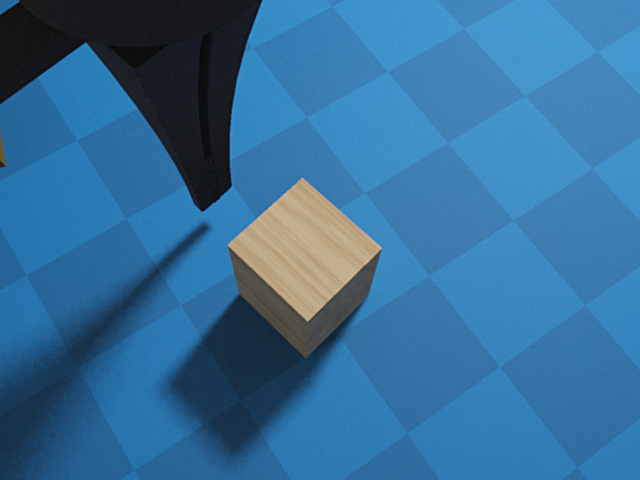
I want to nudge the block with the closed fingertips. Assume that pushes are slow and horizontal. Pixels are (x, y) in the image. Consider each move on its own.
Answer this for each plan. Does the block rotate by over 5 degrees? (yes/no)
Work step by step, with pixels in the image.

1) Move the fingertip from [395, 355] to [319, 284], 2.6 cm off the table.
Center of mass: [304, 272]
The line of the push goes through the center of mass.
That leaves almost no lever to turn it.
Answer: no

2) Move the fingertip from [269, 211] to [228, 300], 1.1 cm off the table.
Center of mass: [304, 272]
Looking along the push, its line passes 2.2 cm right of the center of mass.
Pushing on the right turns it counterclockwise.
Answer: yes
